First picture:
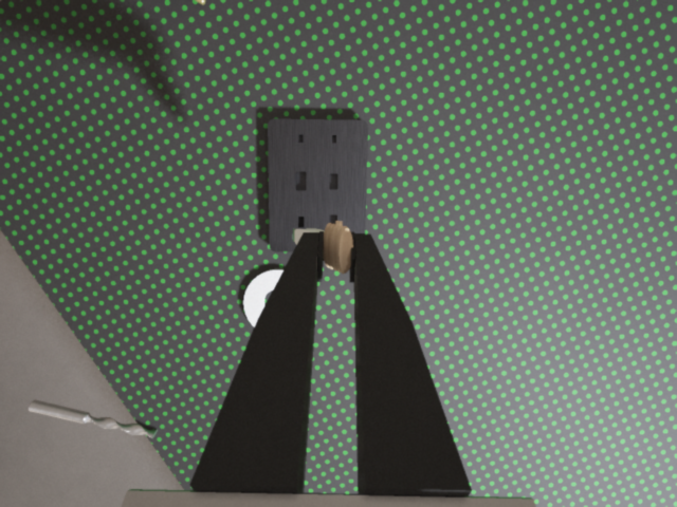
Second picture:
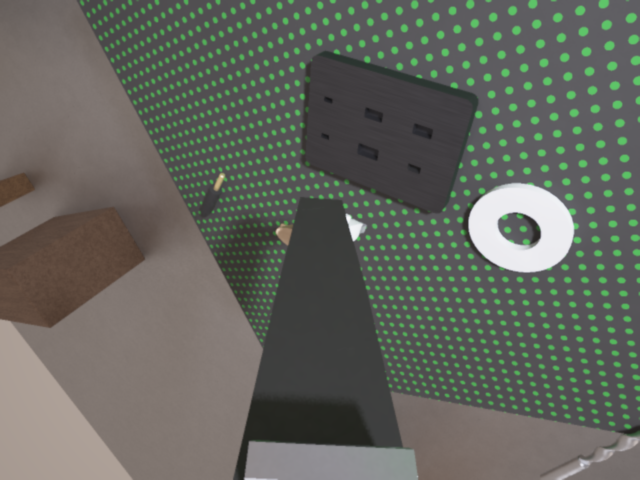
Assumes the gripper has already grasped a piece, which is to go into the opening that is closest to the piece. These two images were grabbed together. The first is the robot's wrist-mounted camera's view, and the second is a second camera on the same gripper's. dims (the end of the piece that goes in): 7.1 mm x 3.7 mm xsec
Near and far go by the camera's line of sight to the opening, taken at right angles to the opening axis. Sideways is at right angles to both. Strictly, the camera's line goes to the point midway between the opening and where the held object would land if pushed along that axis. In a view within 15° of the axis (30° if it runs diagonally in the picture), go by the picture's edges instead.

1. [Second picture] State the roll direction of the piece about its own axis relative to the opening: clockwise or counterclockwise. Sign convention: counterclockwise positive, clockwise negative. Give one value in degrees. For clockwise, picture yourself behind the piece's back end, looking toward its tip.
-1
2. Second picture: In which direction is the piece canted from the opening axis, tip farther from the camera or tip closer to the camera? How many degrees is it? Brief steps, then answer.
Tip at (359, 225)
10 mm back along its center line: (351, 227)
If it were straight, that would be at (348, 237)
The difference has a component of 6.8 px closer to the camera
At about 1.65 px/mm, that's 6.8 / 1.65 = 4.1 mm
Its back end leans asin(4.1 / 10) = 24° that way, so its tip points farther from the camera
Final answer: 24° farther
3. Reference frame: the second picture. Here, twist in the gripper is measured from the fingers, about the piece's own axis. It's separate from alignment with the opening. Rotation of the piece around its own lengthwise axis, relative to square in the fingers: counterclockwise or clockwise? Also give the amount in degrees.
0°
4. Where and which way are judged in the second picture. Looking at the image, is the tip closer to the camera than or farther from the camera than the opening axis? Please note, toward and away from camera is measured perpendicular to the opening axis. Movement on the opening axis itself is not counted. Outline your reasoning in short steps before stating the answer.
Tip at (359, 225), opening at (413, 168)
Gap along the axis ≈ 64.4 mm
Pushed straight in, it lands at (415, 164)
Its miss has a component of 4.5 px closer to the camera
Scale that way ≈ 1.59 px/mm
Offset = 4.5 / 1.59 = 2.8 mm
Final answer: Closer
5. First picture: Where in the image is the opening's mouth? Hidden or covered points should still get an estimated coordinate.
(301, 222)
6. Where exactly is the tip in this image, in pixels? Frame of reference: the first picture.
(295, 234)
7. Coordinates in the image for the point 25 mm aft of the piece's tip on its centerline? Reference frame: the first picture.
(314, 240)
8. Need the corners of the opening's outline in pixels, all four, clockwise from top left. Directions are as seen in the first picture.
(298, 216), (304, 216), (304, 227), (298, 227)
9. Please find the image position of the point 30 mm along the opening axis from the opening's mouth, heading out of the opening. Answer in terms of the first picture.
(296, 226)
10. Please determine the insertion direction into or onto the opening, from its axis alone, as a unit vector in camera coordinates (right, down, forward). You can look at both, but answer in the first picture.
[0.00, -0.17, 0.99]
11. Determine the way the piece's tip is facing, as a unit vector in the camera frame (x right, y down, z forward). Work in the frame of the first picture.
[-0.46, -0.16, 0.88]
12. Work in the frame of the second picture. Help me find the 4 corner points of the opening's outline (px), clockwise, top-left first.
(408, 163), (421, 167), (419, 174), (406, 169)
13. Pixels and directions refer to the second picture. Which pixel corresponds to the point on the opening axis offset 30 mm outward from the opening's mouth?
(390, 194)
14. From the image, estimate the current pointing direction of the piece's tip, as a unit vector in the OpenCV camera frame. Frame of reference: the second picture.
[0.43, -0.12, 0.89]
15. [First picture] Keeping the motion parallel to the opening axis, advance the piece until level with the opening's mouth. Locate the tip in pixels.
(305, 223)
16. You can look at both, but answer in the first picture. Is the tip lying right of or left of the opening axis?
Right
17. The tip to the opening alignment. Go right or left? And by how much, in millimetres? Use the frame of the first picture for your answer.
2.9 mm left
